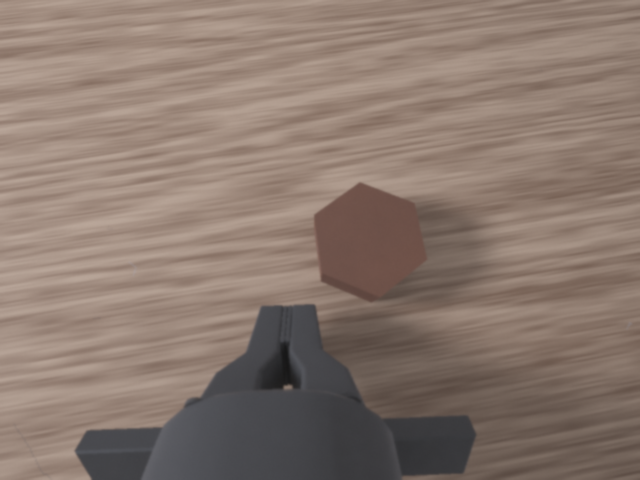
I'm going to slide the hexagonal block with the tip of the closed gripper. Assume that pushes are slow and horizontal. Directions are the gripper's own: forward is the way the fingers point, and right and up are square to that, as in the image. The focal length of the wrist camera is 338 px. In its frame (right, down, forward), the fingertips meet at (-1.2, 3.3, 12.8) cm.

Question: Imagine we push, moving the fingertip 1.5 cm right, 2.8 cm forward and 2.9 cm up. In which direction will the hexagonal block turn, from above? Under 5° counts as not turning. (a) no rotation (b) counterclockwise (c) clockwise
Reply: c

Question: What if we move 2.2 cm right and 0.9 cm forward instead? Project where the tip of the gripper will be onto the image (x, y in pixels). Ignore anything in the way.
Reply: (346, 309)
